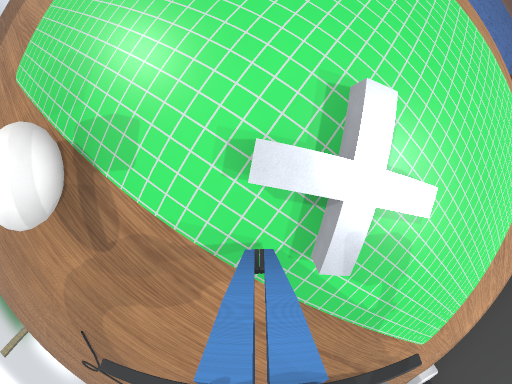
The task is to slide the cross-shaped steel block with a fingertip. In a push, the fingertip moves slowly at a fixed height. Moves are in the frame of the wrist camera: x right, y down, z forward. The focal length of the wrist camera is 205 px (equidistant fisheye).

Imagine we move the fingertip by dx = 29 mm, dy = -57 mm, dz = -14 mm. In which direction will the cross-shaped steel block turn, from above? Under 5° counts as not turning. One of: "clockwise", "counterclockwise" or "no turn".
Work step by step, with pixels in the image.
The push goes from (259, 251) to (316, 145).
In the image, it goes mostly up.
The center of mass is at (357, 181).
The push's line passes left of the center of mass.
Pushing up, left of the center of mass, turns it clockwise.
Answer: clockwise

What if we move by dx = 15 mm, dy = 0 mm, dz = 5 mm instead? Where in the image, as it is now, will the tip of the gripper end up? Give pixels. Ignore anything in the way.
(285, 248)
